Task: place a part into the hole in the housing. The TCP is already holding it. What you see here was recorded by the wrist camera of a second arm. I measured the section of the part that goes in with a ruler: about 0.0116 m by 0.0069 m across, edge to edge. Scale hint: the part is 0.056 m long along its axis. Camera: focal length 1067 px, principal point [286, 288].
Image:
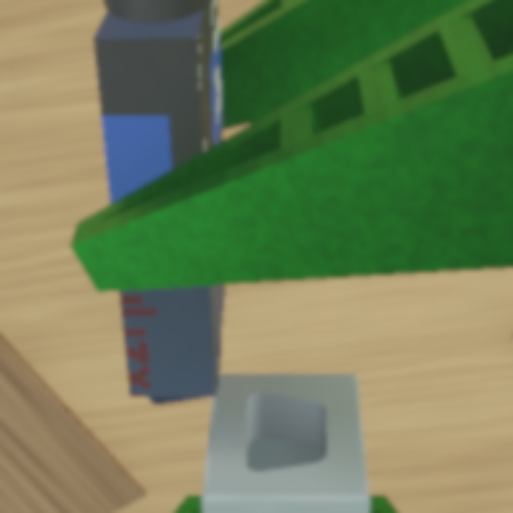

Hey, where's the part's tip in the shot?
[187, 372]
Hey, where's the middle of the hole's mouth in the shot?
[286, 430]
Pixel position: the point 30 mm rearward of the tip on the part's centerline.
[169, 100]
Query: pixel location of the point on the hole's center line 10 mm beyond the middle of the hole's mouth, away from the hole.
[286, 349]
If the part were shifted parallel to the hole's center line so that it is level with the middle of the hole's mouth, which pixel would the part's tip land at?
[189, 406]
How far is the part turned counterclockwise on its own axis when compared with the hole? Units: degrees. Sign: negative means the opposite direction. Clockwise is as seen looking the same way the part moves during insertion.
0.0
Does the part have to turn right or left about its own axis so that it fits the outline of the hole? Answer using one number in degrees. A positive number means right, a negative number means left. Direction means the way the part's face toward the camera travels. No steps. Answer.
0.0
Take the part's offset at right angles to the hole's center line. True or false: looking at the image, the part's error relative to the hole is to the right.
False
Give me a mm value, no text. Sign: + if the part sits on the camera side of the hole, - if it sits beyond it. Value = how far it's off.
-4.6
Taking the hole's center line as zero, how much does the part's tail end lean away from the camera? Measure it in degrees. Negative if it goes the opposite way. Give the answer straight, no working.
-0.5
